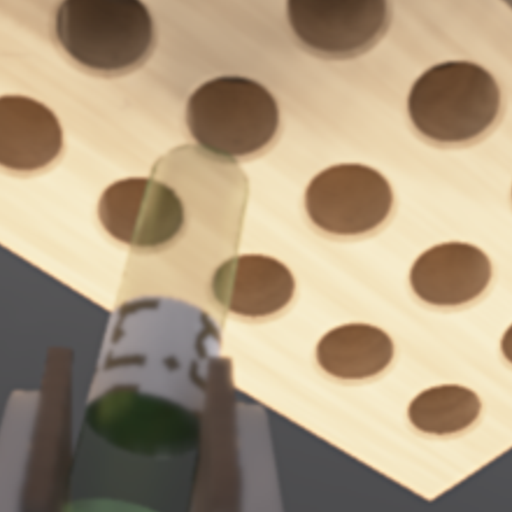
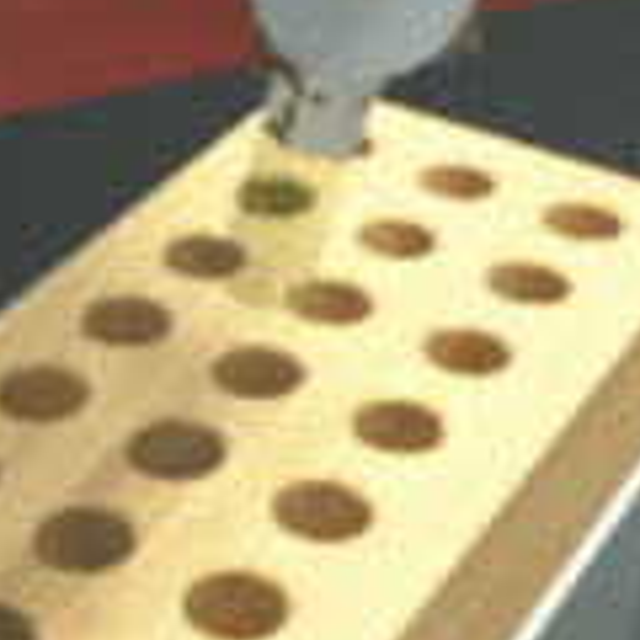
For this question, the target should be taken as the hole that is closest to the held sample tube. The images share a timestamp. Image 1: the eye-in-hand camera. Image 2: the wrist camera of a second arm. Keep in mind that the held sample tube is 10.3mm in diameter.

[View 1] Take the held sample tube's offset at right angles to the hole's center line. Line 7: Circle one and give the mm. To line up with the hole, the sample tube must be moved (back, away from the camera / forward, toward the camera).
Back, away from the camera, 0.8 mm
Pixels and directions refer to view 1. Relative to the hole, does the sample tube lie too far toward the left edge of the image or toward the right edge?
It lies too far toward the left edge.
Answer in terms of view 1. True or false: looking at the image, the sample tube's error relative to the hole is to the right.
False
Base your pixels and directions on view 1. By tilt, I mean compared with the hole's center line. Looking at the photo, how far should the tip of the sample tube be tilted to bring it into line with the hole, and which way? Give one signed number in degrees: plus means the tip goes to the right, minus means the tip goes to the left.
-4.5°
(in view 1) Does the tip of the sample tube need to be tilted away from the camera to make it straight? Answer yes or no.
yes
